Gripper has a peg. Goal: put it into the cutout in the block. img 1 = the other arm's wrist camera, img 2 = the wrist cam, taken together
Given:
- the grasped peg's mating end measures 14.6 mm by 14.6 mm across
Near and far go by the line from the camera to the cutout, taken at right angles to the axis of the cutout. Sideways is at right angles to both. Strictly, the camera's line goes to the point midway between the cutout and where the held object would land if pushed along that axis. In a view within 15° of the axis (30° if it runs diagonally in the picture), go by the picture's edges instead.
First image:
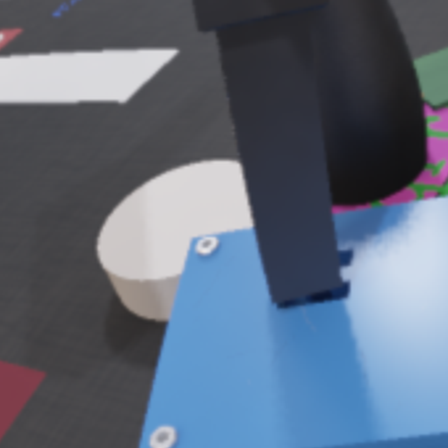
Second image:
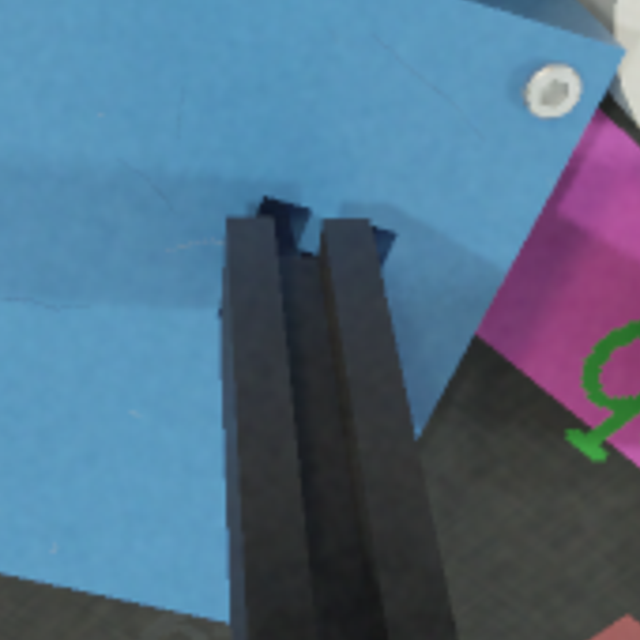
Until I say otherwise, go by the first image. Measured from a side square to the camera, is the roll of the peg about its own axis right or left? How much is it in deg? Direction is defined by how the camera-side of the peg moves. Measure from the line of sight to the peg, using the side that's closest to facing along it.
Right, 4°

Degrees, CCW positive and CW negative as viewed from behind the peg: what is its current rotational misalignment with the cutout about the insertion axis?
17°

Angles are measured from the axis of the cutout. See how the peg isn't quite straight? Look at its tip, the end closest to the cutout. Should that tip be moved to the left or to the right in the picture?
Right

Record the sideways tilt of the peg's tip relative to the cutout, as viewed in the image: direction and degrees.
Left, 7°

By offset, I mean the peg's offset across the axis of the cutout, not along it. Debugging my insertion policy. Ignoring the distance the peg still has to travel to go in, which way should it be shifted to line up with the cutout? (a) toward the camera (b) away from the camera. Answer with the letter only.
b

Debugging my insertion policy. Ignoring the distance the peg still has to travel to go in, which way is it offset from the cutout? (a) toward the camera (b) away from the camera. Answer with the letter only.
a

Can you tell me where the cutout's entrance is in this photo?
(315, 278)

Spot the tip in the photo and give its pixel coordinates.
(300, 273)

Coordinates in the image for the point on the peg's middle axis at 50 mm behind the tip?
(263, 51)

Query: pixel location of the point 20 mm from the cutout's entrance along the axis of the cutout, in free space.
(290, 202)

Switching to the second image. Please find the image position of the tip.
(291, 274)

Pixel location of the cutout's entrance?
(305, 276)

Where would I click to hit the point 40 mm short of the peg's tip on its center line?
(323, 556)

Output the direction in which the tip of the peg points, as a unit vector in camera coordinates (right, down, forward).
[0.04, -0.68, 0.73]

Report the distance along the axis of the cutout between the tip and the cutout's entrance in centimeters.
0.43 cm

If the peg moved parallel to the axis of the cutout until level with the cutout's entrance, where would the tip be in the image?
(287, 255)

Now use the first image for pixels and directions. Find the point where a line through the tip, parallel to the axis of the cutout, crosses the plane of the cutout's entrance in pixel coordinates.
(306, 288)
